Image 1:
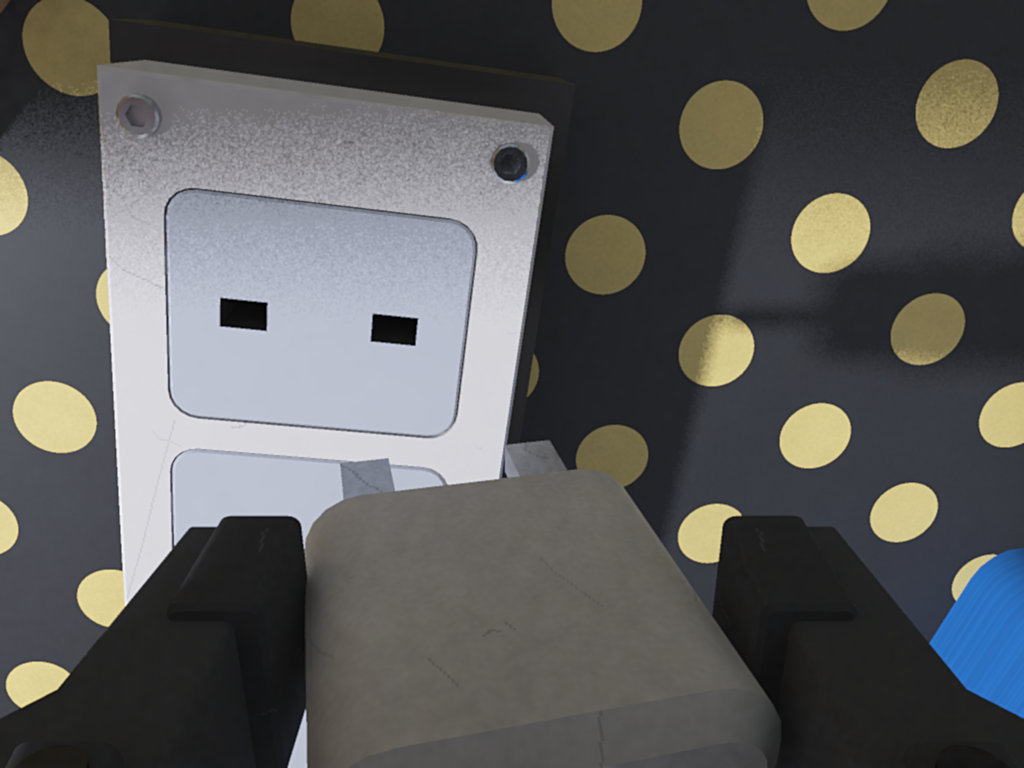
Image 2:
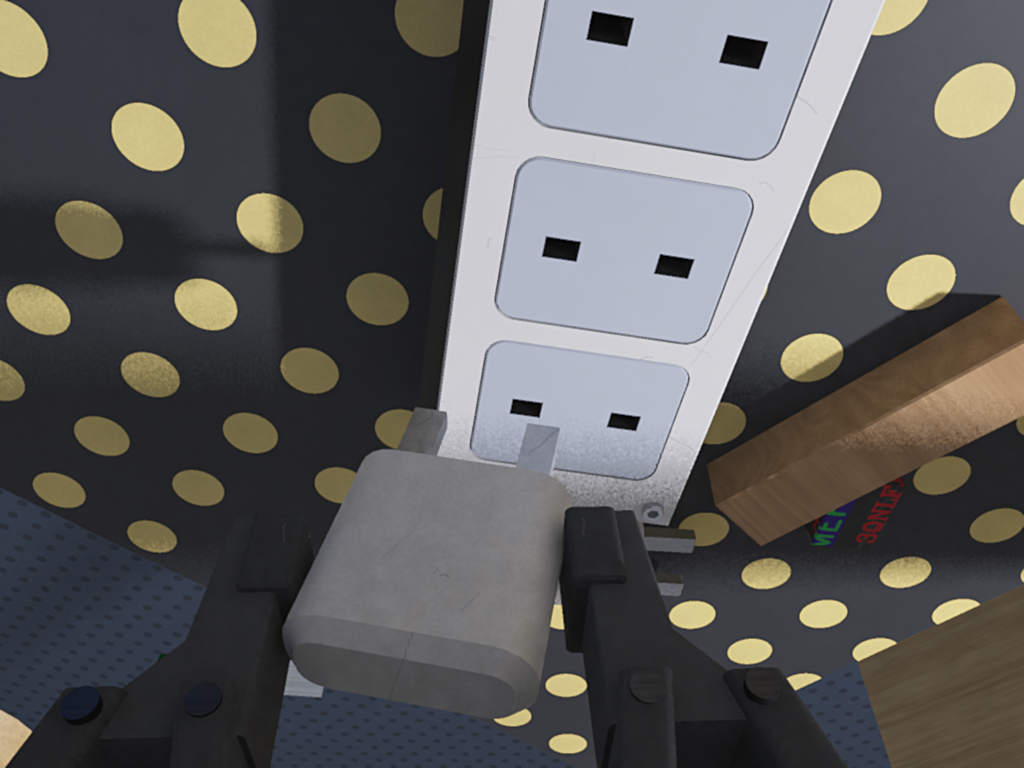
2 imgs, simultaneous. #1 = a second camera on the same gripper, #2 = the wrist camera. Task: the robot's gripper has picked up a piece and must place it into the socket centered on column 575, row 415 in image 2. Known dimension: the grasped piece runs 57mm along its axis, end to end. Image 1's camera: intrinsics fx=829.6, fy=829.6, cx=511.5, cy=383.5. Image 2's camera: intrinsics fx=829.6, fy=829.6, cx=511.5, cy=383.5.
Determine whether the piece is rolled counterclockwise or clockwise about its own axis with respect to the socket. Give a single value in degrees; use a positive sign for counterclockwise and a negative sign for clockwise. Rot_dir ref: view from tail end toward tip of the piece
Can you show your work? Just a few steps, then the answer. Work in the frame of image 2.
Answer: Across its tip, its midline runs from (416, 413) to (559, 433)
Matched to the socket, that would run from (416, 406) to (558, 441)
So it's rolled about 8° counterclockwise
Final answer: 8
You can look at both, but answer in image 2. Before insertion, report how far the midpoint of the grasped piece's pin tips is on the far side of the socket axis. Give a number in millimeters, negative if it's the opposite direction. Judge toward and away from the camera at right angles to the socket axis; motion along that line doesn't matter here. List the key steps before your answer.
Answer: Image 2: tip at (487, 423), socket at (575, 415)
Image 1: tip at (447, 462), socket at (319, 322)
Let g be the gap along the axis, d the offset away from image 2's camera, and s the offset to the right in image 2
s ≈ -18.1 mm
In image 2 it looks 1.0 mm out along the axis: 0.66 g + 0.75 d + 0.06 s = 1.0
In image 1 it looks 10.9 mm out along the axis: 0.35 g - 0.83 d + 0.43 s = 10.9
Solving: g = 19.4 mm, d = -14.3 mm
Final answer: -14.3
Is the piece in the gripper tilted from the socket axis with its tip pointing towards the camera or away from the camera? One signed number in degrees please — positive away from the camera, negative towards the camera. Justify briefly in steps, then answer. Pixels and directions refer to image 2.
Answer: If it were straight, the piece would be seen about 42° from end-on
It's seen about 42° from end-on
Its tail end leans 42 - 42 = 0°
Final answer: 0
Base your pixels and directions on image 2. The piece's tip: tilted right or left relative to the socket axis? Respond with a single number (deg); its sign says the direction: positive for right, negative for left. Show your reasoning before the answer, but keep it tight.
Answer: Tip at (487, 423)
50 mm back along its center line: (415, 642)
If it were straight, that would be at (468, 650)
The difference has a component of 52.5 px left
At about 6.8 px/mm, that's 52.5 / 6.8 = 7.7 mm
Its tail end leans asin(7.7 / 50) = 9° that way, so its tip points right
Final answer: 9
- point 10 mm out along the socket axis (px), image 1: (309, 345)
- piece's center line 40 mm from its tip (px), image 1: (516, 670)
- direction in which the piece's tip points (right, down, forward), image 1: [-0.23, -0.40, 0.89]
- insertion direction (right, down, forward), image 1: [-0.08, -0.39, 0.92]
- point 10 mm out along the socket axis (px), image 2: (576, 446)
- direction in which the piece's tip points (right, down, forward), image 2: [0.19, -0.60, 0.77]
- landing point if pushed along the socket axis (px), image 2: (492, 362)
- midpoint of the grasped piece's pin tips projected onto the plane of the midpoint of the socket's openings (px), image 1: (446, 403)
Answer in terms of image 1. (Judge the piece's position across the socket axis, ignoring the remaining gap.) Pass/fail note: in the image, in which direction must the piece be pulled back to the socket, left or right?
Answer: Left
